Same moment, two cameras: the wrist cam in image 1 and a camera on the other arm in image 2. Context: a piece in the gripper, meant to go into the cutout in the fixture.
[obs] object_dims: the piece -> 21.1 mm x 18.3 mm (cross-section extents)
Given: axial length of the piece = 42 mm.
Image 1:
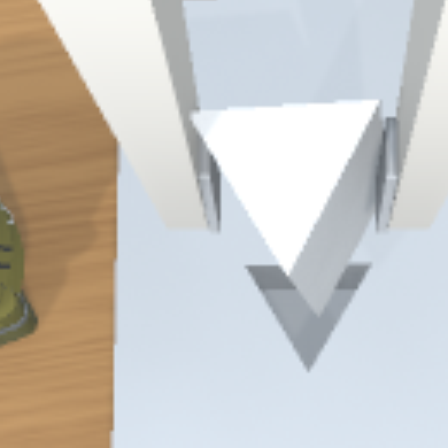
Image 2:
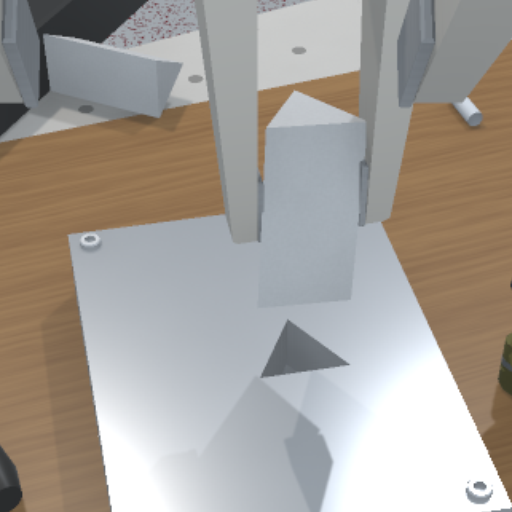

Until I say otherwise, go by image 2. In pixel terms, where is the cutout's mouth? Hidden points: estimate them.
(299, 353)

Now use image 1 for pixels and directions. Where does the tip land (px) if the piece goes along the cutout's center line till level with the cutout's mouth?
(318, 280)

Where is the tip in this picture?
(316, 235)

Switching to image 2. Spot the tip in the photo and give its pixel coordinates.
(297, 290)

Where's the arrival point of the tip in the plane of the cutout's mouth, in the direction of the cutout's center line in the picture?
(295, 364)

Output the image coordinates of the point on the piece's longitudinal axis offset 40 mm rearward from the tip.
(309, 121)

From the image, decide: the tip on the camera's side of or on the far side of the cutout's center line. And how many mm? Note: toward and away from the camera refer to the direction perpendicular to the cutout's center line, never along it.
camera's side, 3.7 mm

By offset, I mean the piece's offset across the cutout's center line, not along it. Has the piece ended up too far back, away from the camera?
No

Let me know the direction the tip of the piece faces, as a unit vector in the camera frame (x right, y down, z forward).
[-0.02, 0.82, 0.58]

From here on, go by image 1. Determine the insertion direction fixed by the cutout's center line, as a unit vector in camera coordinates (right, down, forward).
[0.03, 0.12, 0.99]

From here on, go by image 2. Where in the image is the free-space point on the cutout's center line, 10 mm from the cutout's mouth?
(300, 322)

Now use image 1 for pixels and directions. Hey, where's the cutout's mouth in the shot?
(308, 300)

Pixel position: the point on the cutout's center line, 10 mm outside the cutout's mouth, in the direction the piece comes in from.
(307, 282)

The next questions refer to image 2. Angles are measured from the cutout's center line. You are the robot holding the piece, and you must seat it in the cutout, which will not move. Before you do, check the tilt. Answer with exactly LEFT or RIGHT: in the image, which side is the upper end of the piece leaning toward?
RIGHT

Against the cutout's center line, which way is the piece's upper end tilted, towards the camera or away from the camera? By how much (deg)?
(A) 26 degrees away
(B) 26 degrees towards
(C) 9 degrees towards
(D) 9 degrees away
D

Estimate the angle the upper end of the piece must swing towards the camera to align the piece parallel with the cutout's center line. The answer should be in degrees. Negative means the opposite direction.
9

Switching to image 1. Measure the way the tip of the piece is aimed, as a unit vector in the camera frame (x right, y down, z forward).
[0.10, -0.04, 0.99]

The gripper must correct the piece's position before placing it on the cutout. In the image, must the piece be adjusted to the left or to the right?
To the left

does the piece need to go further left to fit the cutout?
yes
